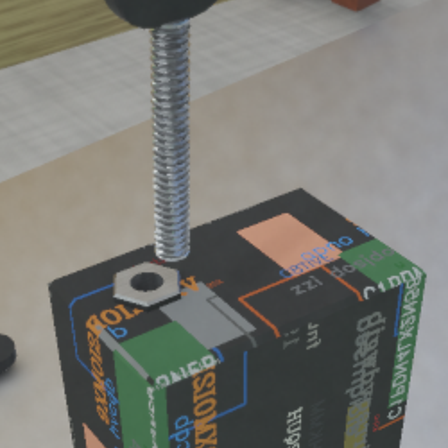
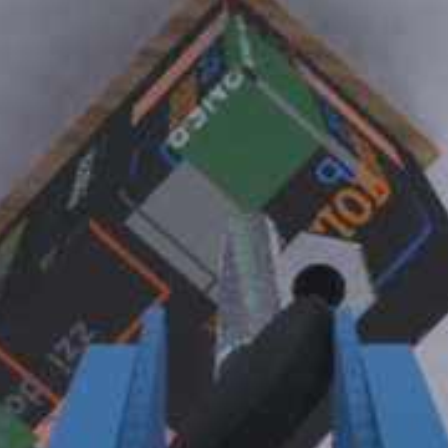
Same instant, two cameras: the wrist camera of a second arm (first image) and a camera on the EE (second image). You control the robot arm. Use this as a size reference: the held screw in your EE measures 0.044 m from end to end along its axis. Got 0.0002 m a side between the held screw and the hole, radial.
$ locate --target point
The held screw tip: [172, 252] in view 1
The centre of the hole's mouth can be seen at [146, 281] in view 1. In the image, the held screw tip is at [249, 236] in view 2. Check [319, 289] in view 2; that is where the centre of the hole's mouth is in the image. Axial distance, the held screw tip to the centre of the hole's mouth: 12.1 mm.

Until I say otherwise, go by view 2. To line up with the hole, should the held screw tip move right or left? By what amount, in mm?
right, 5.3 mm
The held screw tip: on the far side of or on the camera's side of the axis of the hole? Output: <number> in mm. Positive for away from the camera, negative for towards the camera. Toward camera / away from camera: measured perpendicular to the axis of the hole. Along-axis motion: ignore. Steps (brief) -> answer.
View 2: leading end at [249, 236], hole at [319, 289]
View 1: leading end at [172, 252], hole at [146, 281]
Let g be the gap along the axis, d the offset away from view 2's camera, and s the offset to the right in view 2
s ≈ -5.3 mm
In view 2 it looks -6.0 mm out along the axis: 0.34 g + 0.94 d + 0.05 s = -6.0
In view 1 it looks 3.8 mm out along the axis: 0.83 g + 0.55 d + 0.07 s = 3.8
Solving: g = 11.9 mm, d = -10.4 mm
Answer: -10.4
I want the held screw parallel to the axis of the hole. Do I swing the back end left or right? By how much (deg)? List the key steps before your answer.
Leading end at [249, 236]
30 mm back along its center line: [249, 361]
If it were straight, that would be at [266, 364]
The difference has a component of 16.0 px left
At about 14.34 px/mm, that's 16.0 / 14.34 = 1.1 mm
Its back end leans asin(1.1 / 30) = 2° that way, so its leading end points right
Answer: right, 2°
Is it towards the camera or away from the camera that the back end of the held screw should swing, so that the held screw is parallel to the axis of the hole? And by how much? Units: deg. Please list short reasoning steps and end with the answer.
Leading end at [249, 236]
30 mm back along its center line: [249, 361]
If it were straight, that would be at [266, 364]
The difference has a component of 6.0 px towards the camera
At about 13.52 px/mm, that's 6.0 / 13.52 = 0.4 mm
Its back end leans asin(0.4 / 30) = 1° that way, so its leading end points away from the camera
Answer: away, 1°
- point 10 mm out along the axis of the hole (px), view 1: [142, 225]
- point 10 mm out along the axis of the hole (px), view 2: [328, 326]
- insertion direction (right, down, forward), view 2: [-0.04, -0.20, 0.98]
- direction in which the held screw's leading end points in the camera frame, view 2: [0.00, -0.19, 0.98]
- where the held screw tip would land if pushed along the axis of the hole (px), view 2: [244, 198]
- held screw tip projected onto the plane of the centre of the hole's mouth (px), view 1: [176, 322]
